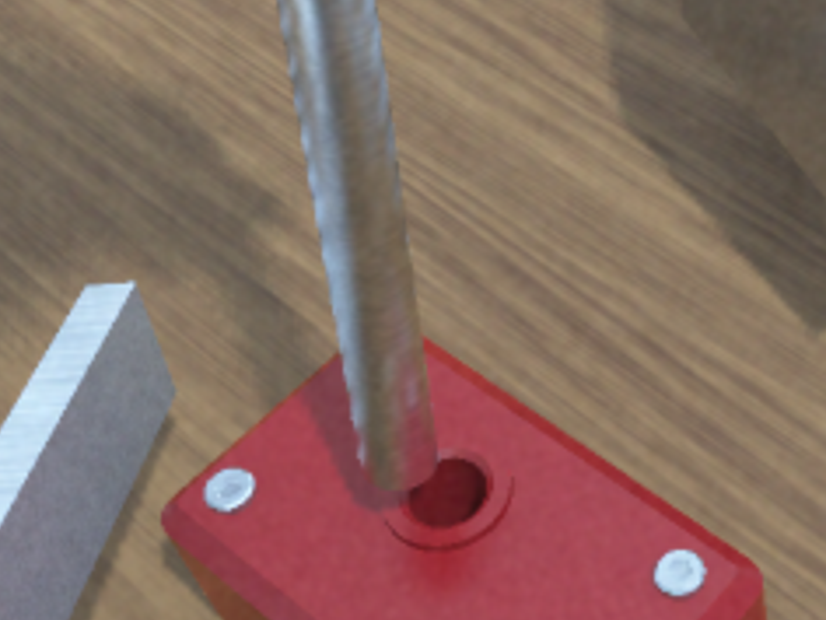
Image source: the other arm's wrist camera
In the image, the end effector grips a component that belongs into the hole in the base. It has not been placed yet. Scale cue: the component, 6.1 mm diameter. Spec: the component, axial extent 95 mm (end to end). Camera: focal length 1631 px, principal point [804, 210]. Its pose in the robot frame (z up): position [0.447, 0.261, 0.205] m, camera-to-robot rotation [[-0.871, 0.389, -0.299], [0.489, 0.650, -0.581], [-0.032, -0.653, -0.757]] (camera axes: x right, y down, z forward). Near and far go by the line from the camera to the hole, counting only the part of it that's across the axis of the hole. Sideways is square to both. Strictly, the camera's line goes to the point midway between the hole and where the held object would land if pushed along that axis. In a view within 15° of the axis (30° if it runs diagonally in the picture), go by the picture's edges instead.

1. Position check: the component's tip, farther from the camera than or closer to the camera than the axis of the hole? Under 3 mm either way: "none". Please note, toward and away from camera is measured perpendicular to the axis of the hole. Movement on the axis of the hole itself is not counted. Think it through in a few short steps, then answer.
Lower end at [400, 461], hole at [445, 488]
Gap along the axis ≈ 7.2 mm
Pushed straight in, it lands at [419, 507]
Its miss has a component of 8.1 px closer to the camera
Scale that way ≈ 9.87 px/mm
Offset = 8.1 / 9.87 = 0.8 mm
Answer: none
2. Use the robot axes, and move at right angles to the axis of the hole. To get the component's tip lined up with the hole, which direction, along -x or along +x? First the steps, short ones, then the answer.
Move right ≈ 2.6 mm, along [-1.00, 0.05, 0.00]
Move farther from the camera ≈ 0.8 mm, along [-0.05, -1.00, 0.00]
x: 2.6 × -1.0 + 0.8 × -0.05 = -2.6 mm
Answer: -x
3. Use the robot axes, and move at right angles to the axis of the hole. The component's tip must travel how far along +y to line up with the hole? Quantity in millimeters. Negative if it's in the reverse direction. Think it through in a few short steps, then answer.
Move right ≈ 2.6 mm, along [-1.00, 0.05, 0.00]
Move farther from the camera ≈ 0.8 mm, along [-0.05, -1.00, 0.00]
y: 2.6 × 0.05 + 0.8 × -1.0 = -0.7 mm
Answer: -0.7
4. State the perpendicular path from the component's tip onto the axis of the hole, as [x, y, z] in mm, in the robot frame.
[-2.6, -0.7, 0.0]
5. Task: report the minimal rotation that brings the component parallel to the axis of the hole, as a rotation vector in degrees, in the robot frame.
[-7, 9, 0]
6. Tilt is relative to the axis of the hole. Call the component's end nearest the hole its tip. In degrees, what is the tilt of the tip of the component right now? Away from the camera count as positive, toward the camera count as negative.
-7°
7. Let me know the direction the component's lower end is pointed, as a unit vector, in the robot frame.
[0.15, 0.11, -0.98]
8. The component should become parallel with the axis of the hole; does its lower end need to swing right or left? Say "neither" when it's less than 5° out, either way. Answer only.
Right
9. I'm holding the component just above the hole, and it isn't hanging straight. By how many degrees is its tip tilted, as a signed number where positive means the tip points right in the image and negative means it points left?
-9°
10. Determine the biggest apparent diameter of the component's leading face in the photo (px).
78 px
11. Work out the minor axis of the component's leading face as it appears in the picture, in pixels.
55 px
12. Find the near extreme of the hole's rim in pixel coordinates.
[458, 519]
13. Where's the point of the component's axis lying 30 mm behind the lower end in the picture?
[353, 167]
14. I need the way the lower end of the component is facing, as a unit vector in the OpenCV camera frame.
[-0.05, 0.77, 0.63]
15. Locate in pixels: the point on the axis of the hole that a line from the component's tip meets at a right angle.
[428, 441]
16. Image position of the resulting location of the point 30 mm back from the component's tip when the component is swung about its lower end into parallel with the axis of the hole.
[301, 220]
